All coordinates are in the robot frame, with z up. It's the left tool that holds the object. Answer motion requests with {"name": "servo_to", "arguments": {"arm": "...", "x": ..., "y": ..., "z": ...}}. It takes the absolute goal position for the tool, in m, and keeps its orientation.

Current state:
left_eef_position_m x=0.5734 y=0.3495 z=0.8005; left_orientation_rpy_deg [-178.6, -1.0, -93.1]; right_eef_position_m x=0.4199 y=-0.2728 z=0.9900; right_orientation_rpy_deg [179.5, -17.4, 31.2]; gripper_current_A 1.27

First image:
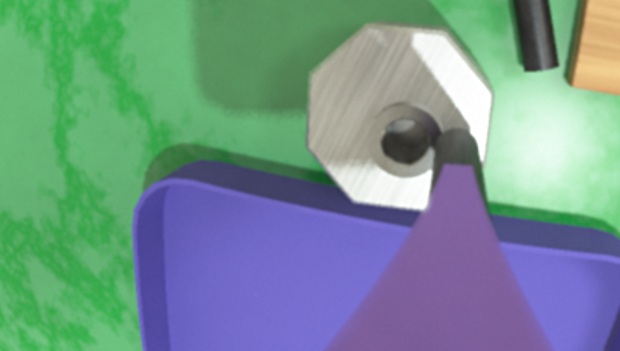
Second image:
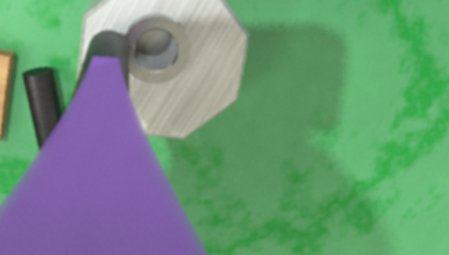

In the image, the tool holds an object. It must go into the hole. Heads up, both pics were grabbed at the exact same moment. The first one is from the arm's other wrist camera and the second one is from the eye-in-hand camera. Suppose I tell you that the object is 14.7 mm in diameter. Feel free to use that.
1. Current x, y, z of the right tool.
x=0.4199 y=-0.2728 z=0.9900
